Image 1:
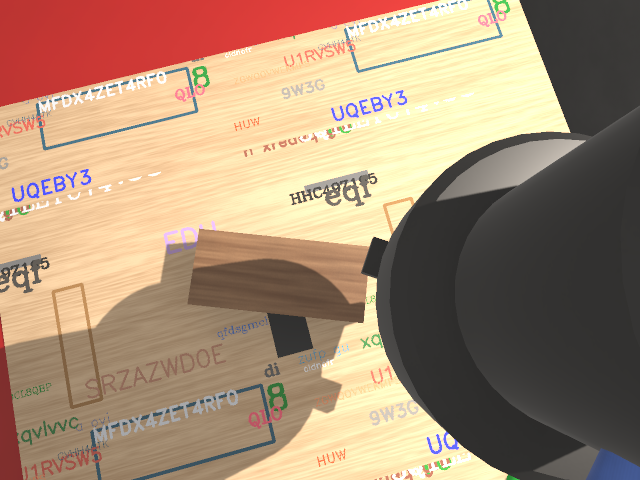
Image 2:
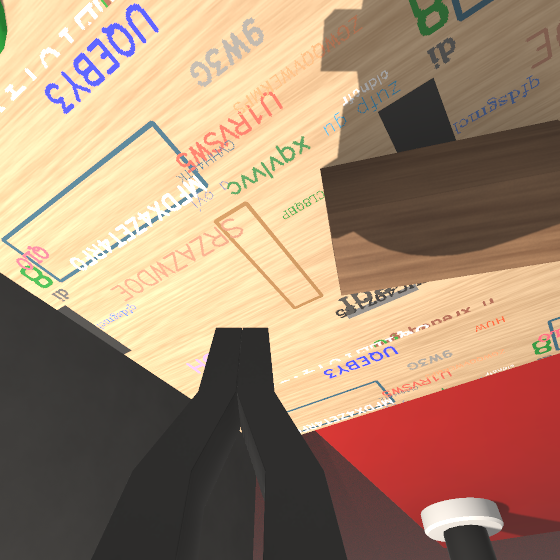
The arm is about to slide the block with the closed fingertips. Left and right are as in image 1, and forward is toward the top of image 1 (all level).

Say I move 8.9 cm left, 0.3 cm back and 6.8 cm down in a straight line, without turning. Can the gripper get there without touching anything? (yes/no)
no
